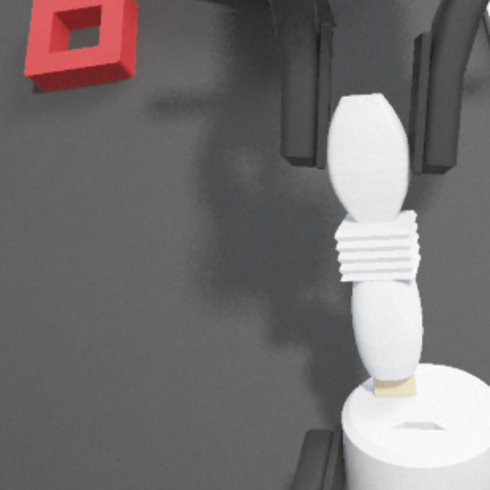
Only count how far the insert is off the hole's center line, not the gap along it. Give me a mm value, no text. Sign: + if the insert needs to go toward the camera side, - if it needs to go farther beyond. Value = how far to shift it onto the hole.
9.9
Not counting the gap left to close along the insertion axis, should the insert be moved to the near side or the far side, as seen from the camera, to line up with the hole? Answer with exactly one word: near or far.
near
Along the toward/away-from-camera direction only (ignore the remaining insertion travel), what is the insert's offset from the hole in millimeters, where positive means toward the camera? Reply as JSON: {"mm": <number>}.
{"mm": -9.9}
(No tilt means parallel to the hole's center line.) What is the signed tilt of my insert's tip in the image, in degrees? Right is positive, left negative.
5°
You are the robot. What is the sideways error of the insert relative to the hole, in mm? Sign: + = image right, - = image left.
-4.6 mm
